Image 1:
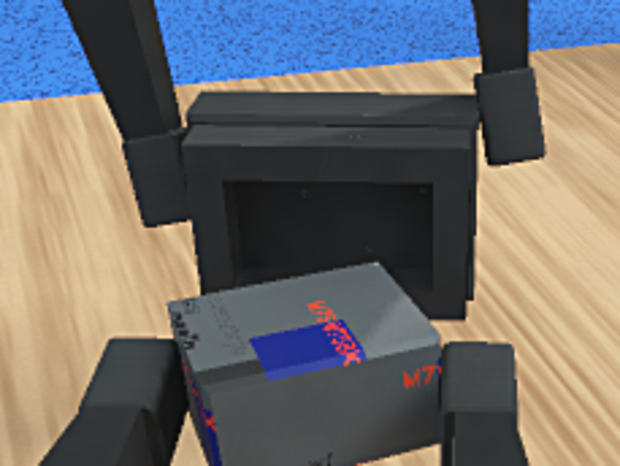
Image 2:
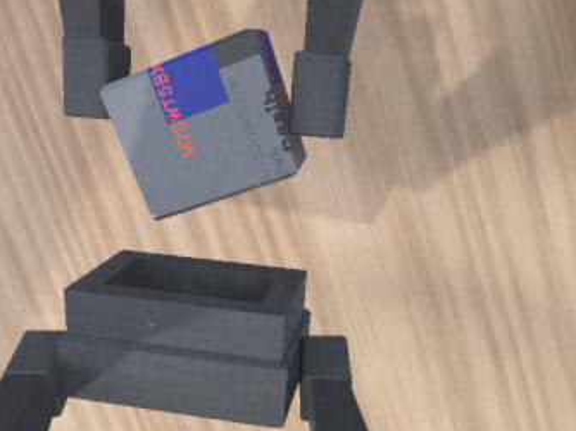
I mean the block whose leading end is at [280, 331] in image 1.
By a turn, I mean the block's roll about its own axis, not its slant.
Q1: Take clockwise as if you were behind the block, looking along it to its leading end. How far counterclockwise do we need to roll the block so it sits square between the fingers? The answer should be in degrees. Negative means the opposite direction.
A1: -3

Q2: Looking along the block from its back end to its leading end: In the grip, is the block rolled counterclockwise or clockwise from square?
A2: counterclockwise

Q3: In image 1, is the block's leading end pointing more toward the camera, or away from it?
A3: away

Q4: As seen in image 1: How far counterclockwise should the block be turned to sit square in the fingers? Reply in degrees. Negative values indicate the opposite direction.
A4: -3
